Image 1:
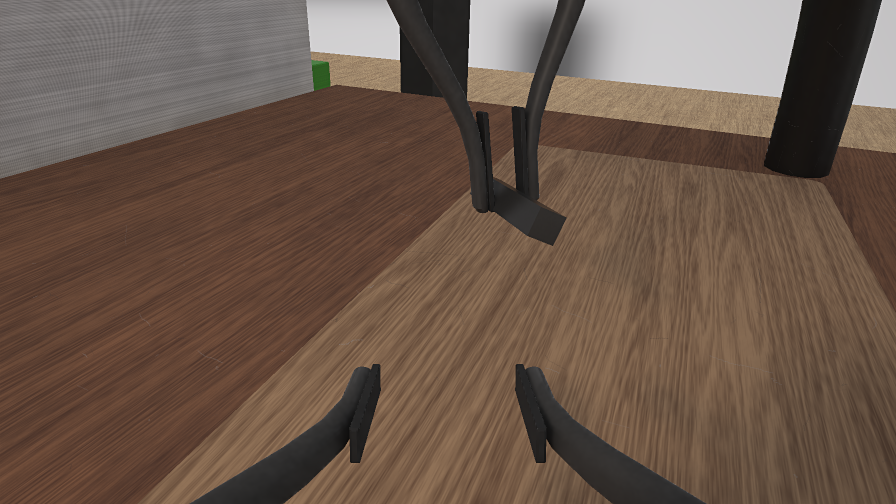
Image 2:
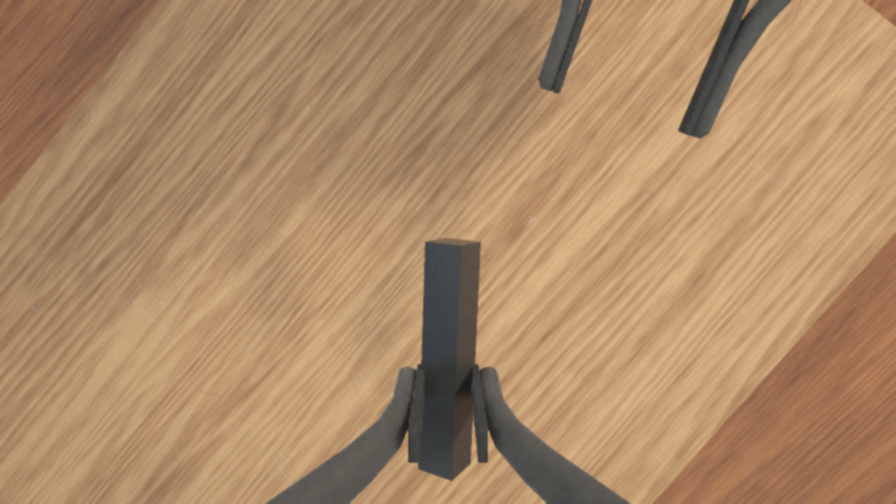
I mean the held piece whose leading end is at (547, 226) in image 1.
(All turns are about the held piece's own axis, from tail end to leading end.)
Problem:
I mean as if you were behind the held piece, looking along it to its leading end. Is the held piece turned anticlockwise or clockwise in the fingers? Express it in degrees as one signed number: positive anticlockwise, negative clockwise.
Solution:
30
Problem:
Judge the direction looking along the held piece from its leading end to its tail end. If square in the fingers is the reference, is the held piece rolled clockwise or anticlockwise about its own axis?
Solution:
clockwise
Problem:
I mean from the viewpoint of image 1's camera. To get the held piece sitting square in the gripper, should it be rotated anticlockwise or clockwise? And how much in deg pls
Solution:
30° anticlockwise
